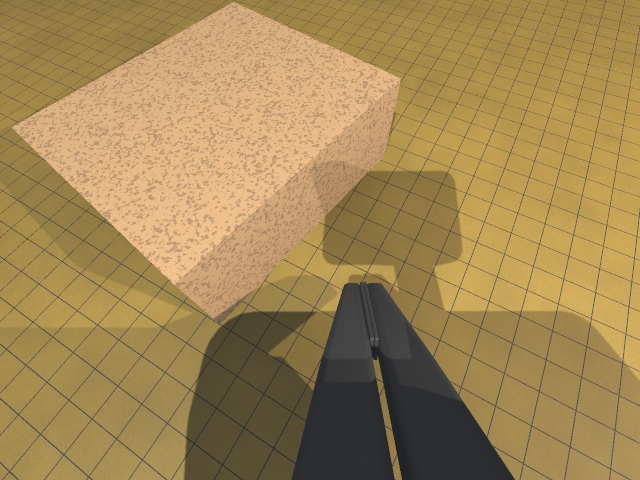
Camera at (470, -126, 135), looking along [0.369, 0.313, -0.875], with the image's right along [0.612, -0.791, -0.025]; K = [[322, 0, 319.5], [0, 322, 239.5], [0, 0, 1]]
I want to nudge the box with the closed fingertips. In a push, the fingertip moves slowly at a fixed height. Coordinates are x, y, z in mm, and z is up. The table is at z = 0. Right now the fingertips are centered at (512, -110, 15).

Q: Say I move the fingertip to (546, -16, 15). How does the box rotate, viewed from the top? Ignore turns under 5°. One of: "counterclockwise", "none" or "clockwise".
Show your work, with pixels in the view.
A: The push goes from (362, 290) to (248, 136).
In the view, it goes mostly up.
The center of mass is at (227, 143). Projected to the push's height, it's at (232, 154).
The push's line passes right of the center of mass.
Pushing up, right of the center of mass, turns it counterclockwise.
Answer: counterclockwise

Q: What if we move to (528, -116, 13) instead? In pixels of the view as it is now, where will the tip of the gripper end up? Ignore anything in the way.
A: (396, 271)

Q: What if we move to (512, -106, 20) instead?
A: (354, 280)

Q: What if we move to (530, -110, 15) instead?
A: (386, 258)
